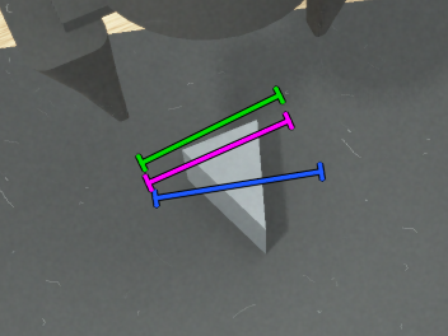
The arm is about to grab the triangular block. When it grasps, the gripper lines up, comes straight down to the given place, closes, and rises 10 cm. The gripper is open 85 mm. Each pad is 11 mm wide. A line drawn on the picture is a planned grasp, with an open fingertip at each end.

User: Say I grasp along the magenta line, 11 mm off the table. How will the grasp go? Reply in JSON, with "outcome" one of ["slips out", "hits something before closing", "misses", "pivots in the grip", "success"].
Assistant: {"outcome": "success"}
